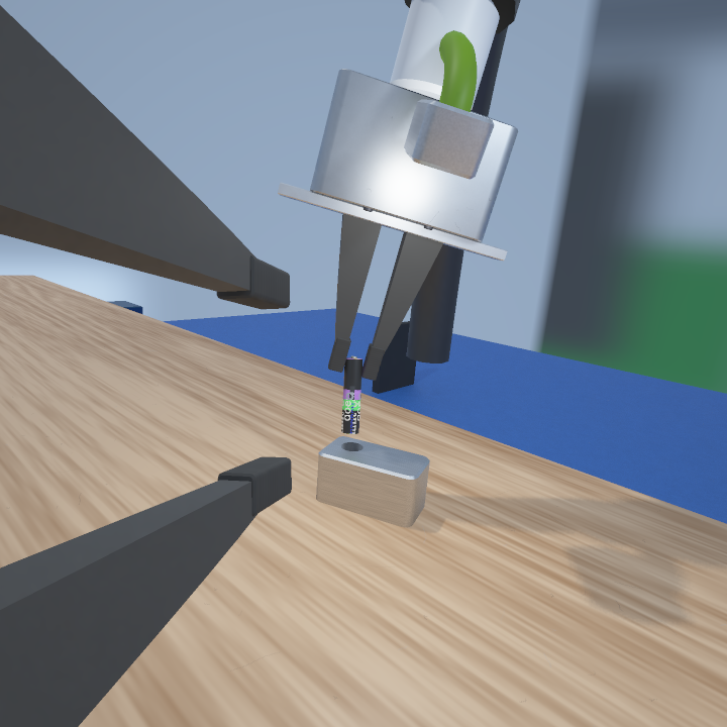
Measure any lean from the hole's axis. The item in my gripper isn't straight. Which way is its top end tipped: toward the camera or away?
Away from the camera.
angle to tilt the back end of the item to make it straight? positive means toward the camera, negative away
+14.5°
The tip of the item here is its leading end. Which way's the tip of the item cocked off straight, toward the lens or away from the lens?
Toward
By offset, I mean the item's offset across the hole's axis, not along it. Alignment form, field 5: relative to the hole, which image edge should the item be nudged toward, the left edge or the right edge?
Right edge
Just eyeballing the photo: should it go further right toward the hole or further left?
It should go further right.
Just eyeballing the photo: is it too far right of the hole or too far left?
It's too far left.
